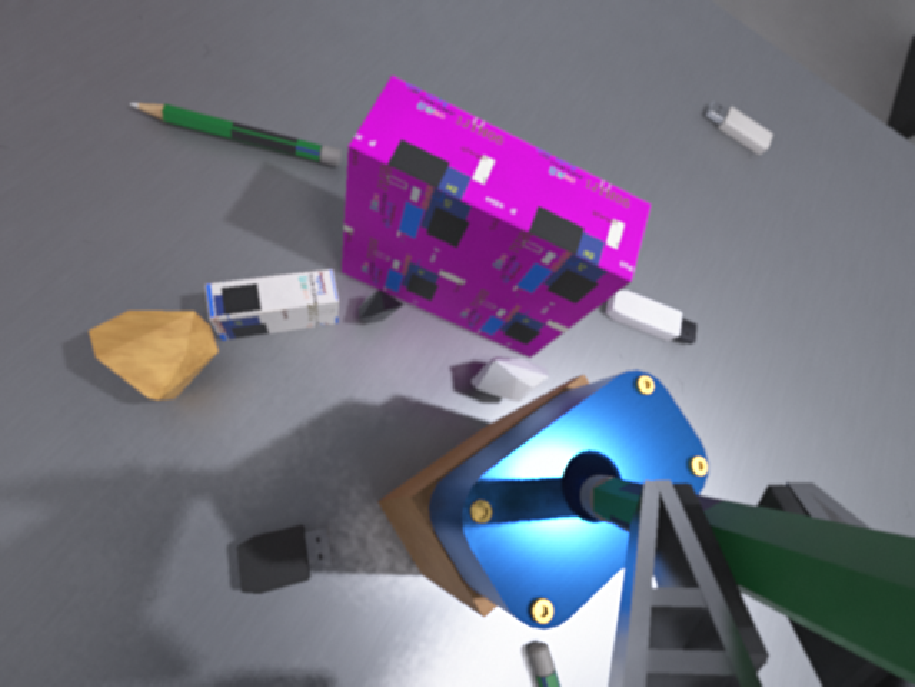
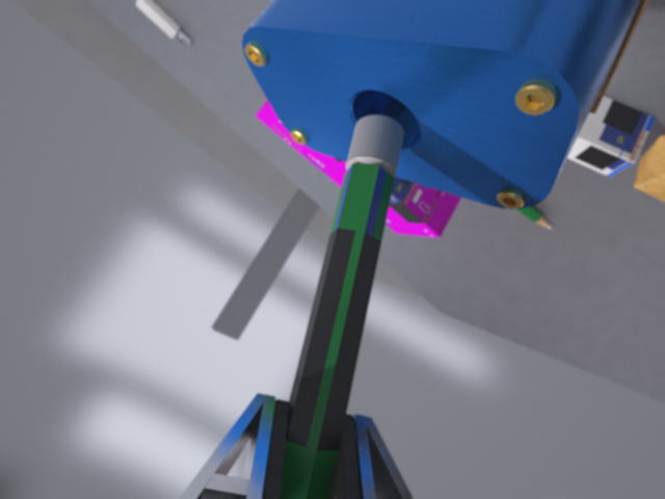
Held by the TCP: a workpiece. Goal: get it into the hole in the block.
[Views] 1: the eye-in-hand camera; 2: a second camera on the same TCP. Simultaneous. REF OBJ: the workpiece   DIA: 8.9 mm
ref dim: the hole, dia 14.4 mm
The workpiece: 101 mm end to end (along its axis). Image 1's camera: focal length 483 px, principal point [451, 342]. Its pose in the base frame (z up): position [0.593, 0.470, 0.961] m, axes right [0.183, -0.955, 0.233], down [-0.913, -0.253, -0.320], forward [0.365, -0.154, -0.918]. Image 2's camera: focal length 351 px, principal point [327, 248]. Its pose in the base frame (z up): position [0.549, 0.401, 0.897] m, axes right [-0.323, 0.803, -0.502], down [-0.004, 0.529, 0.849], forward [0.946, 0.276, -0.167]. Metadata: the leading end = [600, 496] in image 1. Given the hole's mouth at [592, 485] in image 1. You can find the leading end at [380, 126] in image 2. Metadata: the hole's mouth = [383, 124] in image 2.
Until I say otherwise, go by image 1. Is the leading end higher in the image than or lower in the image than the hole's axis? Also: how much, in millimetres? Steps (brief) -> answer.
Leading end at [600, 496], hole at [592, 485]
Gap along the axis ≈ 2.2 mm
Pushed straight in, it lands at [594, 495]
Its miss has a component of 9.8 px toward the bottom of the picture
Scale that way ≈ 4.73 px/mm
Offset = 9.8 / 4.73 = 2.1 mm
So: lower, 2.1 mm
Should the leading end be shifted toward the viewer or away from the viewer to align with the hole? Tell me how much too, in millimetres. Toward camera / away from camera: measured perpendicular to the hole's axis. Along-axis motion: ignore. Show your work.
Image 1: leading end at [600, 496], hole at [592, 485]
Image 2: leading end at [380, 126], hole at [383, 124]
Let g be the gap along the axis, d the offset away from image 1's camera, and s the offset downward in image 1
s ≈ 2.1 mm
In image 1 it looks 1.4 mm out along the axis: 0.53 g + 0.85 d - 0.01 s = 1.4
In image 2 it looks 0.6 mm out along the axis: 0.82 g - 0.03 d - 0.57 s = 0.6
Solving: g = 2.2 mm, d = 0.3 mm
So: toward, 0.3 mm
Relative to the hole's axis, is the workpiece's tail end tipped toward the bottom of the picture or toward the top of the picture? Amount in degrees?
down, 4°
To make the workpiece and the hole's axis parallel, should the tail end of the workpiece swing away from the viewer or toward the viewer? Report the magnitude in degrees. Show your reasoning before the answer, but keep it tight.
If it were straight, the workpiece would be seen about 33° from end-on
It's seen about 15° from end-on
Its tail end leans 33 - 15 = 18° toward the viewer, so its leading end points away from the viewer
So: away, 18°
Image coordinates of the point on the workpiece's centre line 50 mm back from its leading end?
[713, 537]
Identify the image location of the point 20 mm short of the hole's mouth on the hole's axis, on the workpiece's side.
[652, 488]
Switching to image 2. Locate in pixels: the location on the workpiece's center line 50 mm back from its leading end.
[314, 417]
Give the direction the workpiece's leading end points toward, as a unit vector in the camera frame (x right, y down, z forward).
[0.23, -0.94, 0.25]
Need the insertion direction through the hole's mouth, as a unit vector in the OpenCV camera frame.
[0.53, -0.82, 0.24]
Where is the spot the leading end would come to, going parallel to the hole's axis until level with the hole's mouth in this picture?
[386, 117]
